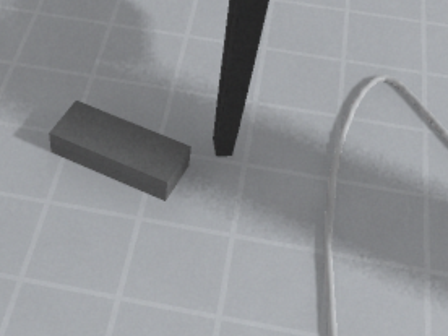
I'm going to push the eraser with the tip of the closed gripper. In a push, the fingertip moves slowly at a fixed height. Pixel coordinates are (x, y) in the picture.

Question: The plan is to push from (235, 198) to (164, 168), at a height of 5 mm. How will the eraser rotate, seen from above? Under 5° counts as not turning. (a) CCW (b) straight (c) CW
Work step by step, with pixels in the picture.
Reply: In the picture, it goes mostly left.
The center of mass is at (119, 149).
The push's line passes through the center of mass.
Pushing left, through the center of mass, slides it with almost no turn.
Answer: b
